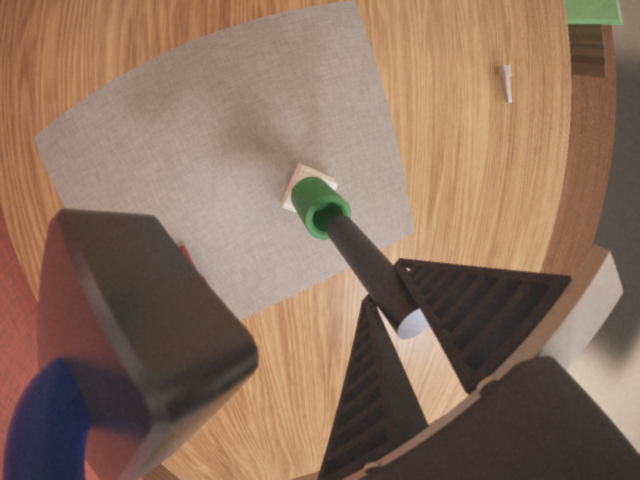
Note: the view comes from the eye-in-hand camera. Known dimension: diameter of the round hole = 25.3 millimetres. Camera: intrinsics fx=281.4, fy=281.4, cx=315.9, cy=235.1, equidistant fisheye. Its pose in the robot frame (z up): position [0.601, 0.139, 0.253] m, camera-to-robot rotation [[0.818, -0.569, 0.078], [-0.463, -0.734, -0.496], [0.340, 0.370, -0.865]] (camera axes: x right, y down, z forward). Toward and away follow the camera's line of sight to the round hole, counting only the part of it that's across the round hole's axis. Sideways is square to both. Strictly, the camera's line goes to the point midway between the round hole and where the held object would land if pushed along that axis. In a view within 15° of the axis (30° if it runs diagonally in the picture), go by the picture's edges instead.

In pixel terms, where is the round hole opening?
(328, 218)
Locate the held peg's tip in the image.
(334, 221)
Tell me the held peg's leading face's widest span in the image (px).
12
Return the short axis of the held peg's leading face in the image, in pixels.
10
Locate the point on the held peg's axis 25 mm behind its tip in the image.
(346, 236)
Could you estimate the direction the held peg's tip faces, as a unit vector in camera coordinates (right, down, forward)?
[-0.29, -0.46, 0.84]
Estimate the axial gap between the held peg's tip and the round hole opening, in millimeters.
7.2
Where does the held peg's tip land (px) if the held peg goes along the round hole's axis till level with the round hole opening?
(330, 217)
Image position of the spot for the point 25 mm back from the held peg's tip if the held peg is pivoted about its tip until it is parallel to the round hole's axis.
(346, 236)
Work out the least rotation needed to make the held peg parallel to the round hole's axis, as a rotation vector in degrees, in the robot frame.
[0, 0, 0]
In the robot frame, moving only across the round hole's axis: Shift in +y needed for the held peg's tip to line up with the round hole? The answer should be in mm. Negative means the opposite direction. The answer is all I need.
-0.2
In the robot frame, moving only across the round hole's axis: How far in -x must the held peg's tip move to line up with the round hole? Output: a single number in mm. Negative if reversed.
1.8
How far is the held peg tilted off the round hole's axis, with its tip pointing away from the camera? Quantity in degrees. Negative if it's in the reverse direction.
0
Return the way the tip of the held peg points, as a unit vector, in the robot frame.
[0.09, 0.06, -0.99]
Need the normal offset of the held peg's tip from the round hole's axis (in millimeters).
1.9
